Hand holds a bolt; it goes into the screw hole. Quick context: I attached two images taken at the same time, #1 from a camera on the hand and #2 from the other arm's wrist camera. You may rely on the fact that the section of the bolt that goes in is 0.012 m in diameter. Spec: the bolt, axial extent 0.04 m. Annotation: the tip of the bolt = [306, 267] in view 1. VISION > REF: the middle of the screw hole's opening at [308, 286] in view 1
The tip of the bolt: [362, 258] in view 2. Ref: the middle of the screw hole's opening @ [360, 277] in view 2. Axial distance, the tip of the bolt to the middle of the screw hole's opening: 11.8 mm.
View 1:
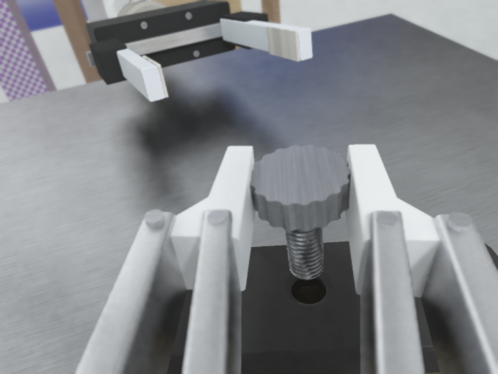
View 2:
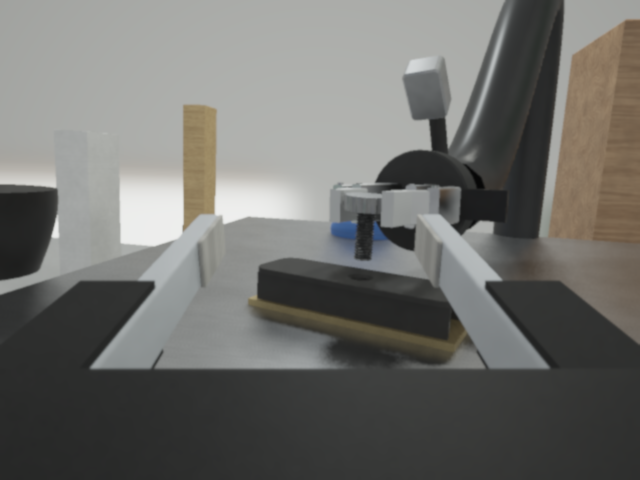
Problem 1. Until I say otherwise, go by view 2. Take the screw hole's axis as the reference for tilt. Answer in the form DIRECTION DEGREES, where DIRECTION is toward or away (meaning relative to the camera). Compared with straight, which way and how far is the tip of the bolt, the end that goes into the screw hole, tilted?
away 2

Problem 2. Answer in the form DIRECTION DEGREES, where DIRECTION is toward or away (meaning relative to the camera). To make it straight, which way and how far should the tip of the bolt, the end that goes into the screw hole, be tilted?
toward 2
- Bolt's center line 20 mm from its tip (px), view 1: [303, 224]
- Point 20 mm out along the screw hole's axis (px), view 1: [307, 249]
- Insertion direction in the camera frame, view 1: [0.12, 0.76, 0.63]
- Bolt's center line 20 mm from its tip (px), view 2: [365, 227]
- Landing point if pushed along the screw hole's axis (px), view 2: [361, 277]
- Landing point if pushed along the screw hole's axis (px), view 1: [307, 288]
